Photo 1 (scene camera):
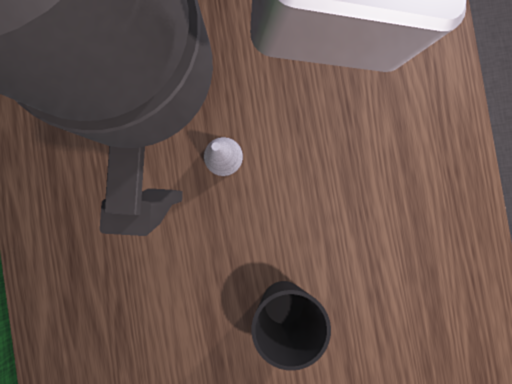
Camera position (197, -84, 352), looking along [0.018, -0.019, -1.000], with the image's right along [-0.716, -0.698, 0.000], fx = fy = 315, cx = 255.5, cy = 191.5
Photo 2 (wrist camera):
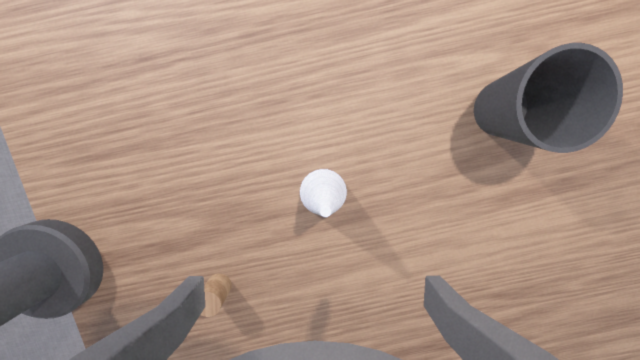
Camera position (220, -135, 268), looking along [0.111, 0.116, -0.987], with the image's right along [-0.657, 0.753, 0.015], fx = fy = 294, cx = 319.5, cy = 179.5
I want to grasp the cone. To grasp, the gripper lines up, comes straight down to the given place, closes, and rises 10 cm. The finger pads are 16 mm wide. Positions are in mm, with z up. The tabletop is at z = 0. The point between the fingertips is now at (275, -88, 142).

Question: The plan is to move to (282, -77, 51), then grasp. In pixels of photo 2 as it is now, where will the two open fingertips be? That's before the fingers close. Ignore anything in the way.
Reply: (254, 243) and (384, 243)

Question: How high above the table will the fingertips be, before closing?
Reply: 51 mm

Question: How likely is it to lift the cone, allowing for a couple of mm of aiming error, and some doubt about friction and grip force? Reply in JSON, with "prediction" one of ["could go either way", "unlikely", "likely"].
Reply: {"prediction": "unlikely"}
